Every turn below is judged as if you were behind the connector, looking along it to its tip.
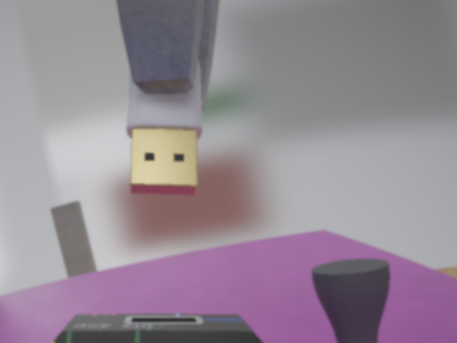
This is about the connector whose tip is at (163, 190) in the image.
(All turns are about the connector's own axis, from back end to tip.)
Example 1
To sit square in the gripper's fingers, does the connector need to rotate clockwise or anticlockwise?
clockwise

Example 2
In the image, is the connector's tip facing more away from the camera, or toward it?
toward

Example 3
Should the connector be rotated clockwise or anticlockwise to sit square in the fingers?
clockwise
